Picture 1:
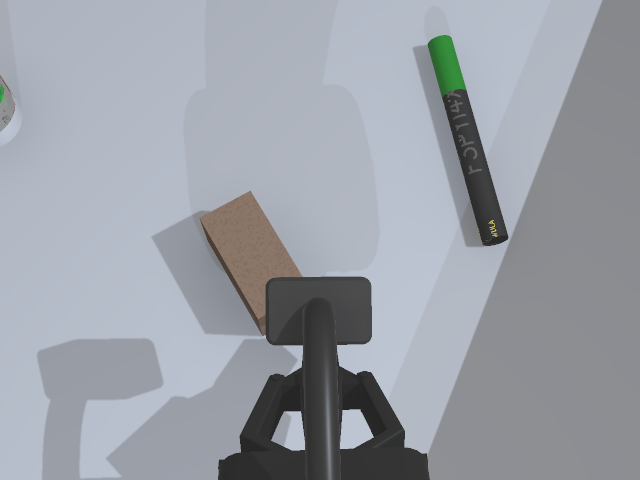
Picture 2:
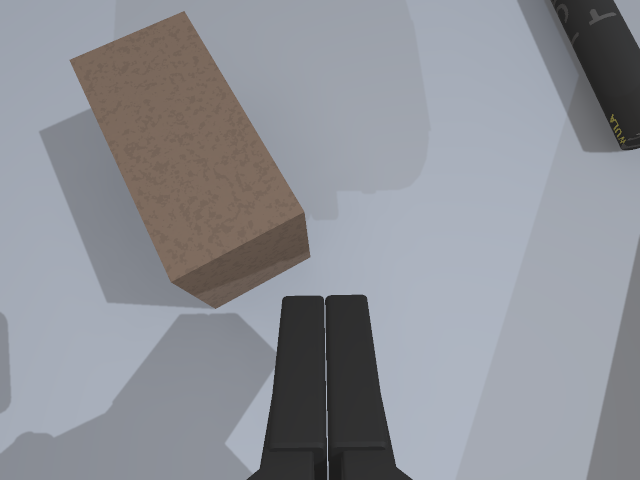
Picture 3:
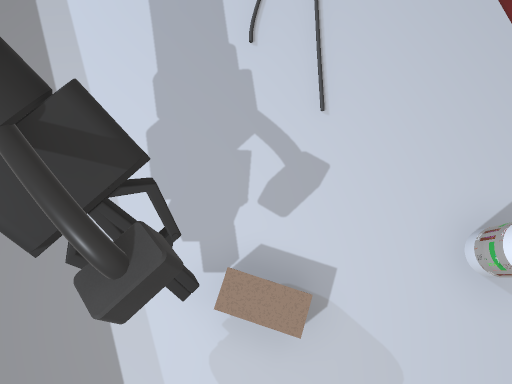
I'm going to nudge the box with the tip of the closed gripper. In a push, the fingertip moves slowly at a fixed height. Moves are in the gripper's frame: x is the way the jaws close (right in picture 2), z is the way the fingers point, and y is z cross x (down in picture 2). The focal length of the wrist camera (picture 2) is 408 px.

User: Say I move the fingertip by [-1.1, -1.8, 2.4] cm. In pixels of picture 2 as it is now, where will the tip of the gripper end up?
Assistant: [276, 204]

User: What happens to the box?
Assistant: It slides, and turns counterclockwise by about 5° (seen from above).

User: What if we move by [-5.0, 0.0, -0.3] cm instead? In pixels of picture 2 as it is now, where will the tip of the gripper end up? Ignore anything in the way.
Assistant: [95, 341]

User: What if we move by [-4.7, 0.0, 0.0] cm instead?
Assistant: [113, 332]

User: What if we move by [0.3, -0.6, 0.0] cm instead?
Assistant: [339, 307]
